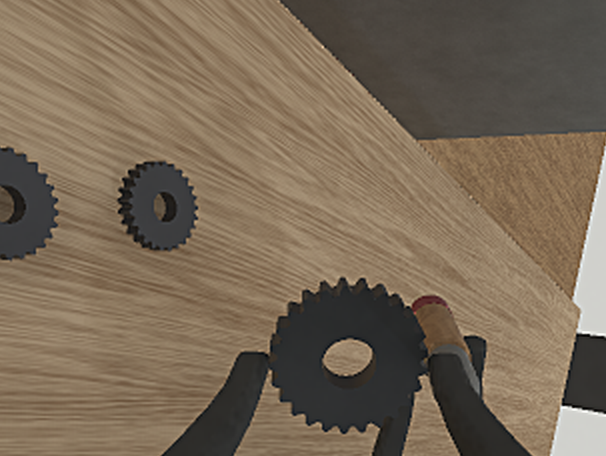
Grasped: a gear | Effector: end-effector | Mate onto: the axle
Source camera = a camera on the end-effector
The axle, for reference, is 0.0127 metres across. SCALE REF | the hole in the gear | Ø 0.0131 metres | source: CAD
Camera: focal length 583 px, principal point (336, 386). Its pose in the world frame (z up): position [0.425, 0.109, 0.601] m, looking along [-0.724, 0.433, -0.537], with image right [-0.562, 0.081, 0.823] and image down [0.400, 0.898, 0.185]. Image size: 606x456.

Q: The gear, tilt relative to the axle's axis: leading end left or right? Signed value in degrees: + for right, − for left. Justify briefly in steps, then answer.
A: Leading end at (346, 352)
10 mm back along its center line: (350, 368)
If it were straight, that would be at (346, 368)
The difference has a component of 3.7 px right
At about 4.2 px/mm, that's 3.7 / 4.2 = 0.9 mm
Its rear end leans asin(0.9 / 10) = 5° that way, so its leading end points left
Answer: -5
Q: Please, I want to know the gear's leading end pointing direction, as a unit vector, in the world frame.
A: [-0.79, -0.01, -0.62]
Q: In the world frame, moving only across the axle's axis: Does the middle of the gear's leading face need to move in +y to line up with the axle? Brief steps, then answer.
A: Move right ≈ 26.0 mm, along [-0.54, -0.14, 0.83]
Move away from the camera ≈ 18.3 mm, along [-0.08, 0.99, 0.12]
y: 26.0 × -0.14 + 18.3 × 0.99 = 14.5 mm
Answer: Yes
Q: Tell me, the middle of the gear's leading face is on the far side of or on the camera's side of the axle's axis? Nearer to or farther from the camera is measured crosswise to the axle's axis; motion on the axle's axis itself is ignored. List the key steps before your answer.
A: Leading end at (346, 352), axle at (457, 392)
Gap along the axis ≈ 2.1 mm
Pushed straight on, it lands at (346, 349)
Its miss has a component of 63.9 px towards the camera
Scale that way ≈ 3.49 px/mm
Offset = 63.9 / 3.49 = 18.3 mm
Answer: Camera's side
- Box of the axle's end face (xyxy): [441, 377, 474, 407]
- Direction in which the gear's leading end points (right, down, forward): [-0.07, -0.44, 0.90]
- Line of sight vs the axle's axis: 28°
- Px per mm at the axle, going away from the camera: 3.4
